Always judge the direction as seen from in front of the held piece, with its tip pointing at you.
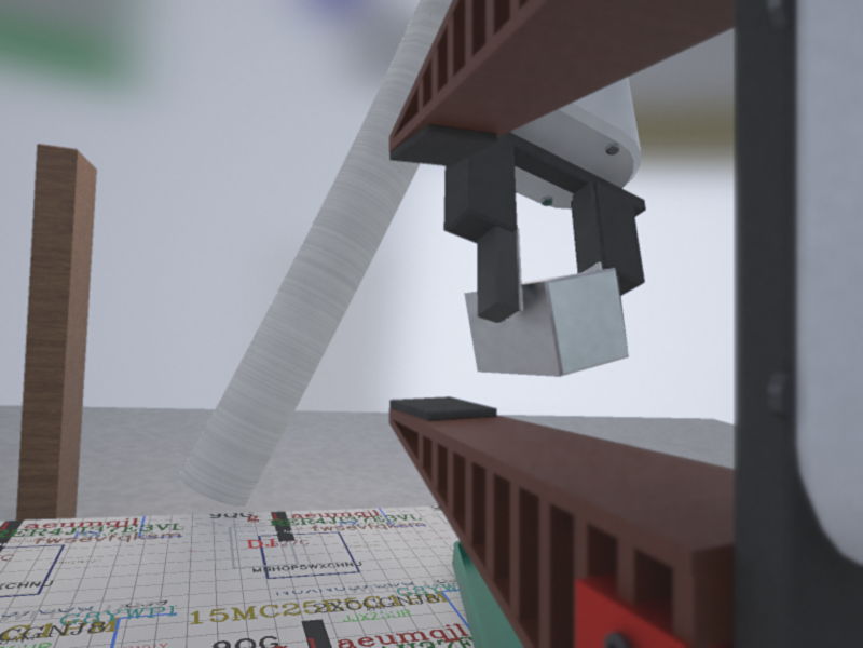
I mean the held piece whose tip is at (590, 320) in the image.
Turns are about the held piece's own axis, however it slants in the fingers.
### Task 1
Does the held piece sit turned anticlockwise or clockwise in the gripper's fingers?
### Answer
anticlockwise

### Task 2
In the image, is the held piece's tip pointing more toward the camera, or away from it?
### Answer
toward
